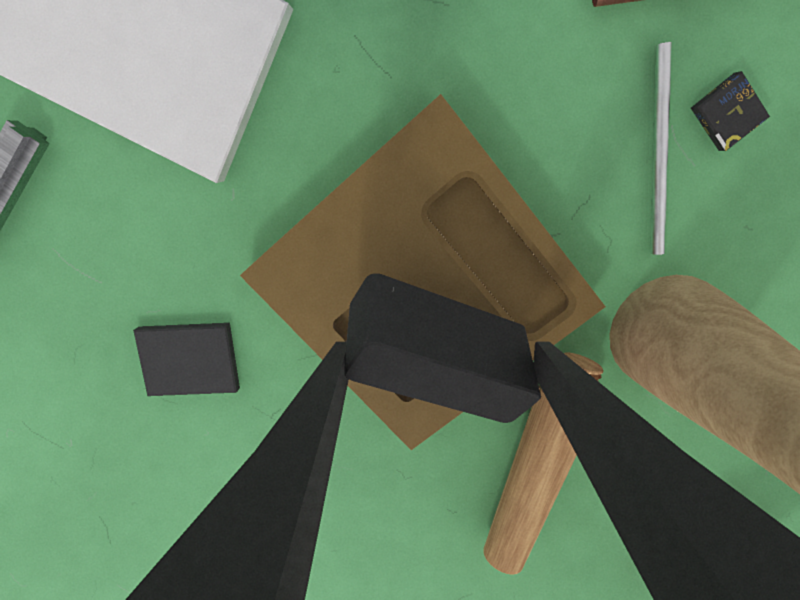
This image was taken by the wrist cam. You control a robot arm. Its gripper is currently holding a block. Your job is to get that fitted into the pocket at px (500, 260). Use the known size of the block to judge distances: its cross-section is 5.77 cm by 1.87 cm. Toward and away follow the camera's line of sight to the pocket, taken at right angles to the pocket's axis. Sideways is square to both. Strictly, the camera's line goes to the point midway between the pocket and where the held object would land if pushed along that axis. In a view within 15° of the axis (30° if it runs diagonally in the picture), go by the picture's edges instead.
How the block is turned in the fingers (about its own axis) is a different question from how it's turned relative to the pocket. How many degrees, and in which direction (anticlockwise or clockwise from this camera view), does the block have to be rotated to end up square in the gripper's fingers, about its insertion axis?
26.6°, anticlockwise

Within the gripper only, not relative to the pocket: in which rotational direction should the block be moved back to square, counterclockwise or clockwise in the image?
Counterclockwise

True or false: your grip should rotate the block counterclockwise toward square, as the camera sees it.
True

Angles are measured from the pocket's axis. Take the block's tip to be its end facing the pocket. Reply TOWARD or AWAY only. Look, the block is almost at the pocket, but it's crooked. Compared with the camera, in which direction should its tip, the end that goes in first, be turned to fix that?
AWAY

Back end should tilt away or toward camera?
toward

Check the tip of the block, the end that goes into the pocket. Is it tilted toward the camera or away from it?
Toward the camera

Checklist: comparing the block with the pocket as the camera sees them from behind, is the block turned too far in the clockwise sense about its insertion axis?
No

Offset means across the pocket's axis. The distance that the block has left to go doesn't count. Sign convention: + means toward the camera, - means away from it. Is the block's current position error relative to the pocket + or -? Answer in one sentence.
The error is -.

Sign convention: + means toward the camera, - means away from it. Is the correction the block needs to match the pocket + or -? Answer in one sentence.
The correction is +.

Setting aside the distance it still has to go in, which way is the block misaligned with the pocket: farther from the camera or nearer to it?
Farther

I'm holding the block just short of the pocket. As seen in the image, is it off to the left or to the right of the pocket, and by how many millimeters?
To the left, 25.8 mm

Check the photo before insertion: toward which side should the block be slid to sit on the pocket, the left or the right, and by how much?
The right, 25.8 mm

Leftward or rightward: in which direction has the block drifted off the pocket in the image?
Leftward

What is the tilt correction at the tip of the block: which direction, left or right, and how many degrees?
Left, 11.8°
